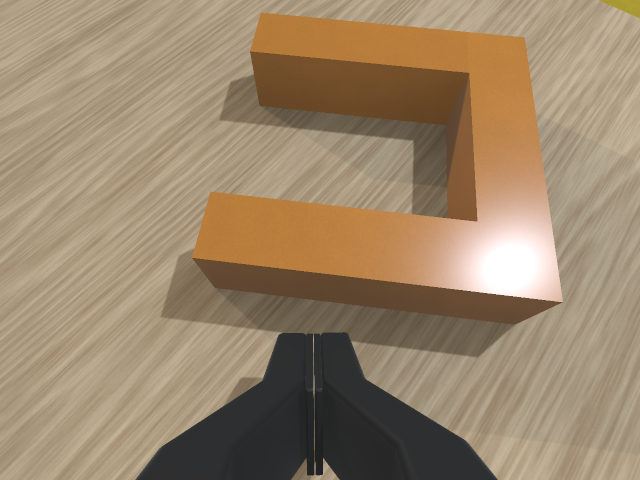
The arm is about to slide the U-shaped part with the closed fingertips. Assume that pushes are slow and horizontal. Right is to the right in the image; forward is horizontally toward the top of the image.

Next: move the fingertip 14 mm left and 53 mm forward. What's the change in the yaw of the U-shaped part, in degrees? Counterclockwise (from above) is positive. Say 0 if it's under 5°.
-23
